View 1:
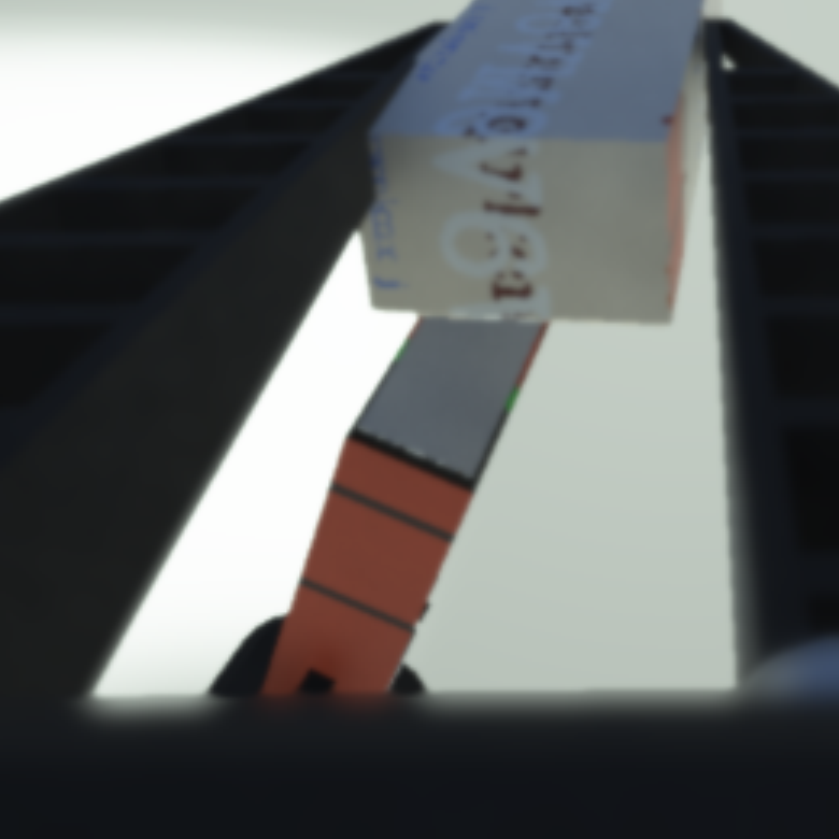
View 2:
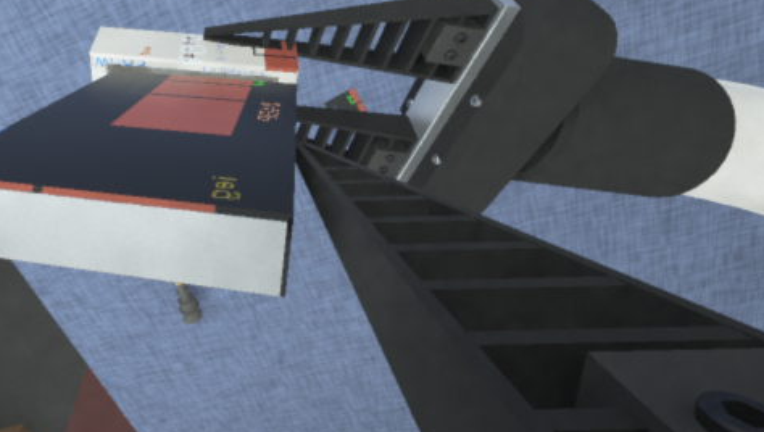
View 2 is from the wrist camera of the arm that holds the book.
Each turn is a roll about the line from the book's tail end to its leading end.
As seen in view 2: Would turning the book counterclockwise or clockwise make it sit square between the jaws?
Counterclockwise
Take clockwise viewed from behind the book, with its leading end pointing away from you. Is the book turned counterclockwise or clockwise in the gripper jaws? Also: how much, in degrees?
Clockwise, 4 degrees
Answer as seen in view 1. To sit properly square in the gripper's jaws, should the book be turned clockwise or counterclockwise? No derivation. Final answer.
Clockwise
